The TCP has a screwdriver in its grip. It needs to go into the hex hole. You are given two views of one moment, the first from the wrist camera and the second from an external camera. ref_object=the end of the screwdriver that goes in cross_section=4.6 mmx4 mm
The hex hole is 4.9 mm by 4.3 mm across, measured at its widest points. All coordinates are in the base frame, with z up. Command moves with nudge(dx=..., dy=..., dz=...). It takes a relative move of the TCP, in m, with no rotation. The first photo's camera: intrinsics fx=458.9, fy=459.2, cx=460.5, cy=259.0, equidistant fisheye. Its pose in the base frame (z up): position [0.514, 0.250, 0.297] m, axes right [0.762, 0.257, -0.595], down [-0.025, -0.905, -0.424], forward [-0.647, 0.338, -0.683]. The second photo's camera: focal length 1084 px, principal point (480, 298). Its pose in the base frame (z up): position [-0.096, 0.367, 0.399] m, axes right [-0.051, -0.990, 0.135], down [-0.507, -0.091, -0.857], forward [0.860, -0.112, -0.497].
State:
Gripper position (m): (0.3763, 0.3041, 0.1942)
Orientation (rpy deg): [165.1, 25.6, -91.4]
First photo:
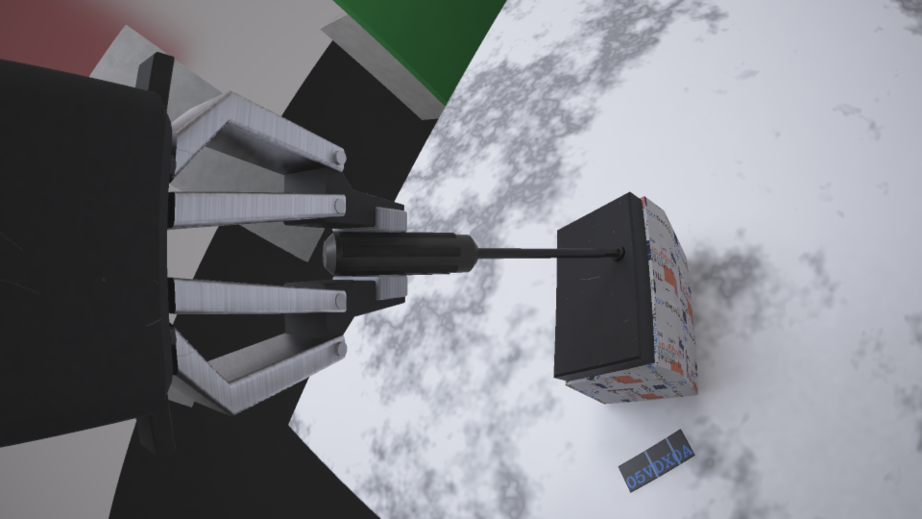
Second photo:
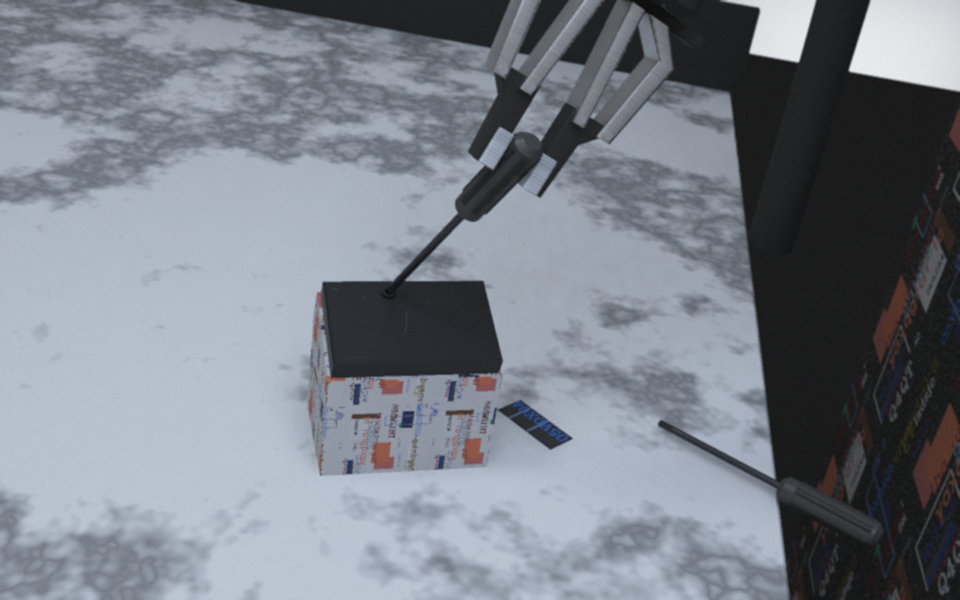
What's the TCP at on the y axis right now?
0.3041 m

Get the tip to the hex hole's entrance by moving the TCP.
nudge(dx=-0.0003, dy=0.0007, dz=-0.0009)

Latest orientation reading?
[165.1, 25.6, -91.4]
